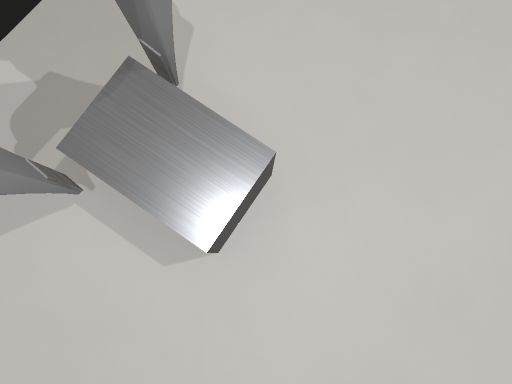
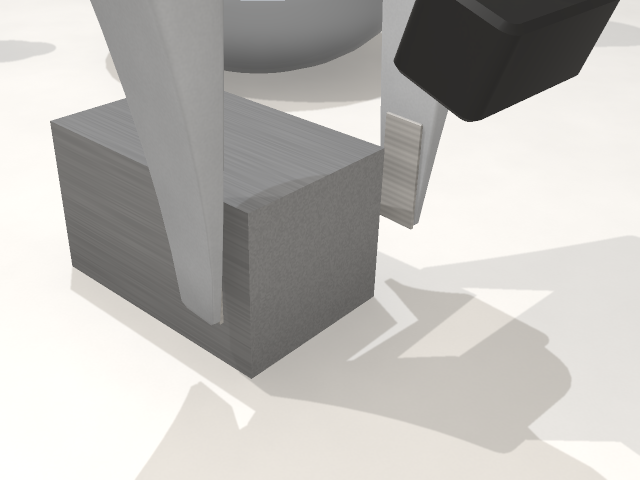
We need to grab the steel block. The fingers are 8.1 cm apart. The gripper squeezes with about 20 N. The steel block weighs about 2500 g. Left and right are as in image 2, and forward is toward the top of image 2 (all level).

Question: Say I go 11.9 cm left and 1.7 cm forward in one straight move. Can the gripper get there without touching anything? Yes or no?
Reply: No
